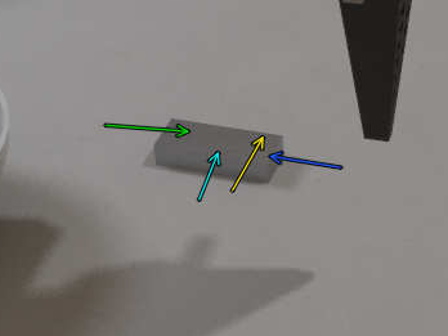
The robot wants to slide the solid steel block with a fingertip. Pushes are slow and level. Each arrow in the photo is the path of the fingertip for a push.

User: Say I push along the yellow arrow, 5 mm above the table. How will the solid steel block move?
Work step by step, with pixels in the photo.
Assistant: The push goes from [232, 190] to [262, 137].
In the photo, it goes mostly up.
The center of mass is at [219, 150].
The push's line passes right of the center of mass.
Pushing up, right of the center of mass, turns it counterclockwise.
Answer: It slides, and turns counterclockwise by about 50° (seen from above).
